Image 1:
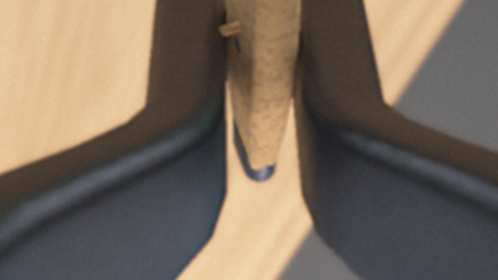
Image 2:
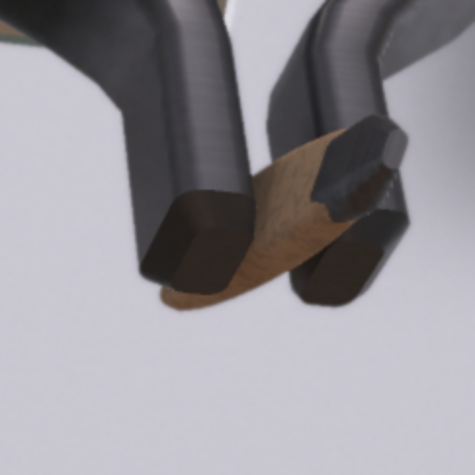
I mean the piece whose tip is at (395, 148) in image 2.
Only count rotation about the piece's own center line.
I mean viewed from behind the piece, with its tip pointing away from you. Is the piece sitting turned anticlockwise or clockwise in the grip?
Anticlockwise
